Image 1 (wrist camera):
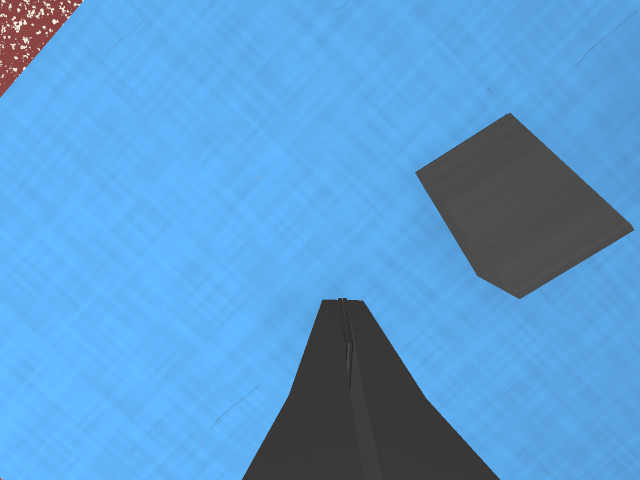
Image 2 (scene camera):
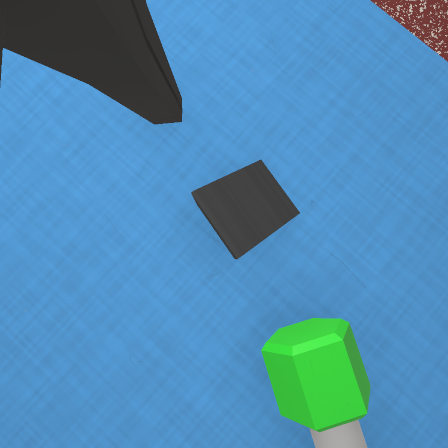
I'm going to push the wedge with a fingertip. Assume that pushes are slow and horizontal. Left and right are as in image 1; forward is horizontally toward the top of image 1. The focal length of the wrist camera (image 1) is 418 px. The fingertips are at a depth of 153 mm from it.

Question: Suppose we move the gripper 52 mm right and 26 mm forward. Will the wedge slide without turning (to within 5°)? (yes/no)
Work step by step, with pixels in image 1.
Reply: The push goes from (341, 318) to (485, 247).
In image 1, it goes mostly right.
The center of mass is at (514, 213).
The push's line passes below the center of mass.
Pushing right, below the center of mass, turns it counterclockwise.
Answer: no
